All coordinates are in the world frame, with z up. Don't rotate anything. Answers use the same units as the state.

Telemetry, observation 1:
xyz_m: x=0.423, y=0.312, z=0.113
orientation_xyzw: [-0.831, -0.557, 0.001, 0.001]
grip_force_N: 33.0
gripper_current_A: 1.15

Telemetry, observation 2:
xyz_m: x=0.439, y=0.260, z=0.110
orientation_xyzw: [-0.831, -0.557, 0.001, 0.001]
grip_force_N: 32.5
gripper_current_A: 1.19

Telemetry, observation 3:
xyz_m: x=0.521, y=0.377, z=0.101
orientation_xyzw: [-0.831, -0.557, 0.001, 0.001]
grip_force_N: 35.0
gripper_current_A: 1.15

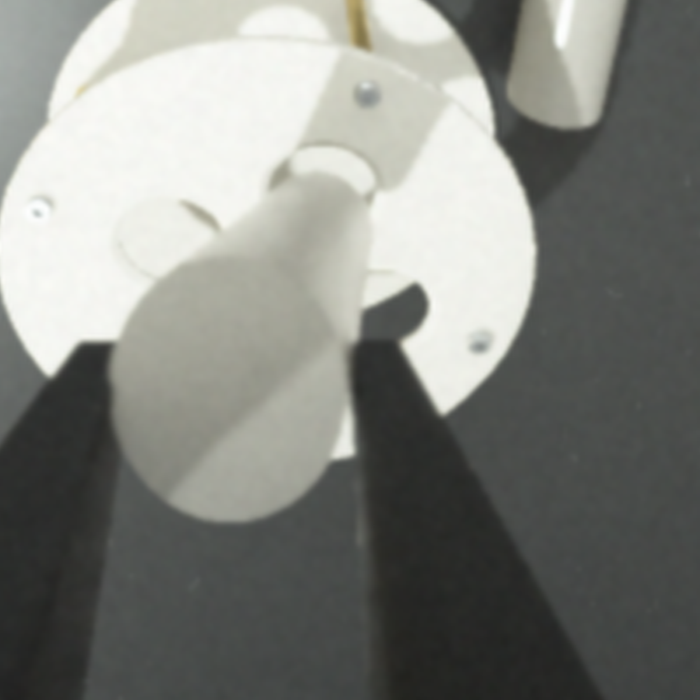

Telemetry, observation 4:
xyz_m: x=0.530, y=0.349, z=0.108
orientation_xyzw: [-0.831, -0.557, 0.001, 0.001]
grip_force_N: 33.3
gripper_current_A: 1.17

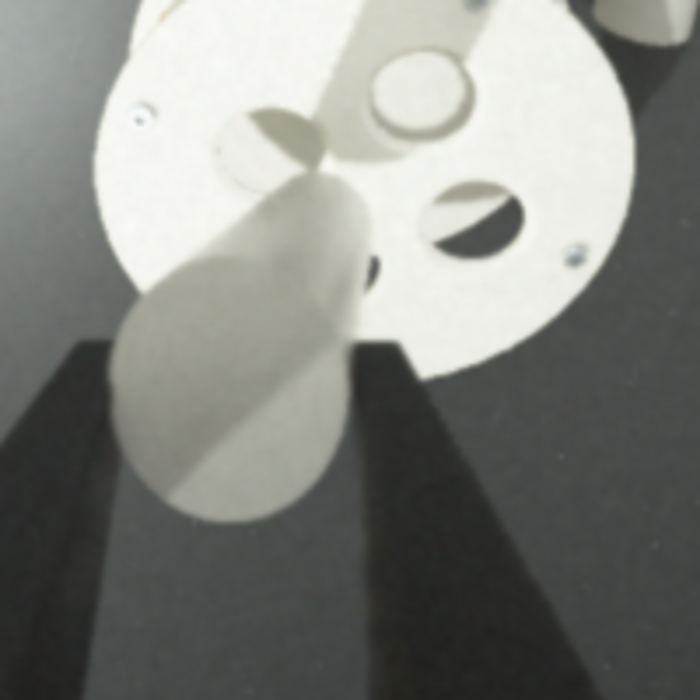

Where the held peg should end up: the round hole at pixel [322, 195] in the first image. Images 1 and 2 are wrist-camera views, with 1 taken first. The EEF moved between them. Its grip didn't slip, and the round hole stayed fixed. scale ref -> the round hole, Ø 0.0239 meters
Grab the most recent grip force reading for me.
33.3 N
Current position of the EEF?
x=0.530, y=0.349, z=0.108
